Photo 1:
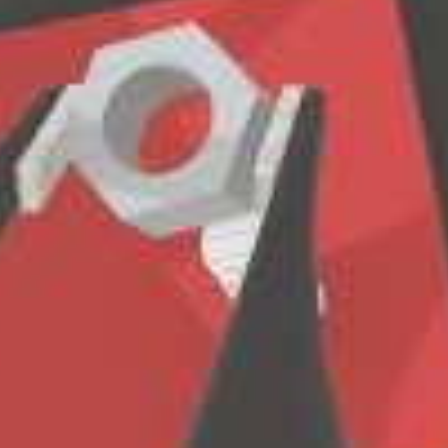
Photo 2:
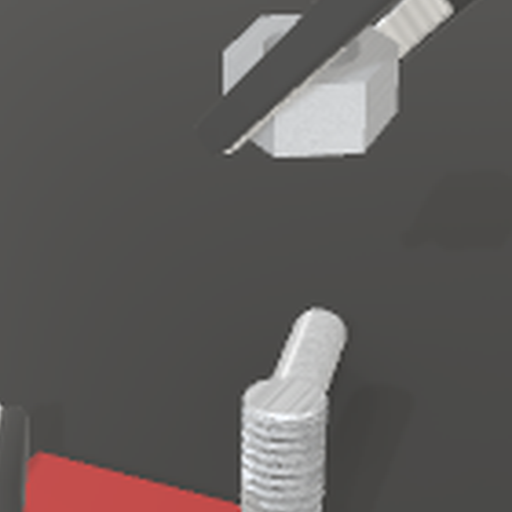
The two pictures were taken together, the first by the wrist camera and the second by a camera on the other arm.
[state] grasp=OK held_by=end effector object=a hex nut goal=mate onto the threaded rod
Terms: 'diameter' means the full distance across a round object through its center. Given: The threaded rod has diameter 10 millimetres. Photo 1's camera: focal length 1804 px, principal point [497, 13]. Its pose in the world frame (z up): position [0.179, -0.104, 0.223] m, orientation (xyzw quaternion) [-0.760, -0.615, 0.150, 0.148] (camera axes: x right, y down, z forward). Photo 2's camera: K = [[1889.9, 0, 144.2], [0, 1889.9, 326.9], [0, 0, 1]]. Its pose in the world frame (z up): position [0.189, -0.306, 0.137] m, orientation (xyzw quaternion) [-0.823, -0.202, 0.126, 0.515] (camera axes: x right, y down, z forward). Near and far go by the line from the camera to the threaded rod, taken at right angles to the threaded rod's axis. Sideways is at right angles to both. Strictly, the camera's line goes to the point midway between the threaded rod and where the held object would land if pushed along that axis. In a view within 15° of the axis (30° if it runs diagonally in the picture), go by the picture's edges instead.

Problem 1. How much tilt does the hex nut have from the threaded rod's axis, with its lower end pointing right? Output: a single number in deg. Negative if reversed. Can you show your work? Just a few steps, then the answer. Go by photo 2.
Lower end at [310, 119]
10 mm back along its center line: [311, 35]
If it were straight, that would be at [314, 28]
The difference has a component of 1.9 px left
At about 9.61 px/mm, that's 1.9 / 9.61 = 0.2 mm
Its rear end leans asin(0.2 / 10) = 1° that way, so its lower end points right
So: 1
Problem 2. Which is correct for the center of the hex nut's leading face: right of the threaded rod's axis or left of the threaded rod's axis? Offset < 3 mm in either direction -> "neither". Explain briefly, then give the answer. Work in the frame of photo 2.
Lower end at [310, 119], threaded rod at [285, 396]
Gap along the axis ≈ 33.6 mm
Pushed straight on, it lands at [298, 395]
Its miss has a component of 13.5 px right
Scale that way ≈ 8.73 px/mm
Offset = 13.5 / 8.73 = 1.5 mm
So: neither
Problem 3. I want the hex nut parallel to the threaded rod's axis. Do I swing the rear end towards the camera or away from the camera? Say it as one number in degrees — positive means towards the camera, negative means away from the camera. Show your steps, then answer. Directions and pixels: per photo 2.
If it were straight, the hex nut would be seen about 70° from end-on
It's seen about 61° from end-on
Its rear end leans 70 - 61 = 9° towards the camera, so its lower end points away from the camera
So: -9
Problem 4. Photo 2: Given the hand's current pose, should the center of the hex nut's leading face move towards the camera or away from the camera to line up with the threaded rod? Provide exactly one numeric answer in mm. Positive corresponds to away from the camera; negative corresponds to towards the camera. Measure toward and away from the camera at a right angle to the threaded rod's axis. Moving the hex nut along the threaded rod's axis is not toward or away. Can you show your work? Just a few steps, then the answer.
Photo 2: lower end at [310, 119], threaded rod at [285, 396]
Photo 1: lower end at [192, 143], threaded rod at [244, 238]
Let g be the gap along the axis, d the offset away from photo 2's camera, and s the offset to the right in photo 2
s ≈ 1.5 mm
In photo 2 it looks 29.8 mm out along the axis: 0.88 g + 0.47 d = 29.8
In photo 1 it looks 0.3 mm across the axis (right is positive): 1.0 d + 0.03 s = 0.3
Solving: g = 33.7 mm, d = 0.3 mm
So: -0.3
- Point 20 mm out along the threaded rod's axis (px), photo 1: [209, 180]
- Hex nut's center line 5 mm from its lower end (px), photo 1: [172, 129]
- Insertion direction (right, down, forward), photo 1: [0.05, 0.41, 0.91]
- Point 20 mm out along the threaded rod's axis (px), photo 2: [291, 236]
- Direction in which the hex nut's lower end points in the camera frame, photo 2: [0.03, 0.81, 0.58]
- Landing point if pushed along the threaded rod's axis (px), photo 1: [254, 248]
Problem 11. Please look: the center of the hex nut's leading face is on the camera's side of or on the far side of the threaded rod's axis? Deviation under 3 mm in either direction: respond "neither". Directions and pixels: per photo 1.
neither
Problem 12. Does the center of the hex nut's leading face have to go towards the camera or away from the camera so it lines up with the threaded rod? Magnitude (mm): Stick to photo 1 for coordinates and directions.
Away, 1.5 mm
